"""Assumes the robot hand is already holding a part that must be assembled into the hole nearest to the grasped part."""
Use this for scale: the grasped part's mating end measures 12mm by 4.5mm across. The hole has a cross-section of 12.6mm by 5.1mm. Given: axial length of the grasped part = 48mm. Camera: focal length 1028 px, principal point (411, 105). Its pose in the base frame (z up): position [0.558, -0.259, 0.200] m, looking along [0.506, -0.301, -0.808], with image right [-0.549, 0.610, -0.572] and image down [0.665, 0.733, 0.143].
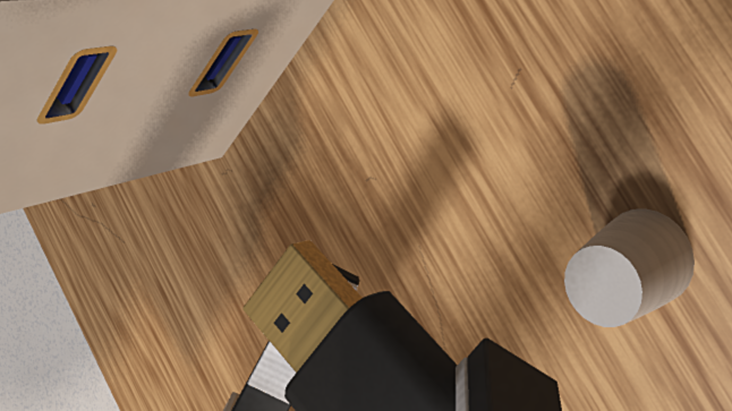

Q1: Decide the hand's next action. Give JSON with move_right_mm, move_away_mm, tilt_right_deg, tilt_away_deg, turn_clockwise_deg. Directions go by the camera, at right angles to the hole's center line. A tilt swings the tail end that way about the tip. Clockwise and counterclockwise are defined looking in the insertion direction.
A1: {"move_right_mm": -6.7, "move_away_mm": -3.6, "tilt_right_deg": -4, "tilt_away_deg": 5, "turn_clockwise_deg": -11}

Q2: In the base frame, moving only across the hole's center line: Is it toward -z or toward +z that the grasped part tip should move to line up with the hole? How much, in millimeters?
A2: +z, 7.4 mm

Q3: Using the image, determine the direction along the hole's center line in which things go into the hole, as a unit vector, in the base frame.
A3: [0.00, -1.00, 0.00]

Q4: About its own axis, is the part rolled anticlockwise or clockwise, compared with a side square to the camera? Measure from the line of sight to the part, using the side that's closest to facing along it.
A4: anticlockwise

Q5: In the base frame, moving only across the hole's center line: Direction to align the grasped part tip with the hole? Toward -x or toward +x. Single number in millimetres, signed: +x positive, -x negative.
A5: +2.1

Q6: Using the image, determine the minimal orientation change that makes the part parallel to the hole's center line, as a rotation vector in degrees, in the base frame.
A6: [0, 0, -6]
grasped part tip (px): (275, 273)
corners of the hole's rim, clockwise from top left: (78, 55), (110, 51), (74, 113), (43, 118)
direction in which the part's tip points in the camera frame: [-0.67, -0.65, 0.36]
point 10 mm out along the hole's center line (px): (115, 140)
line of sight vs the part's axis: 71°
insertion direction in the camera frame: [-0.61, -0.73, 0.30]
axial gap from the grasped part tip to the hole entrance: 36.9 mm
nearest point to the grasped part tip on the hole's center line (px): (227, 299)
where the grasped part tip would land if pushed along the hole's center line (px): (126, 68)
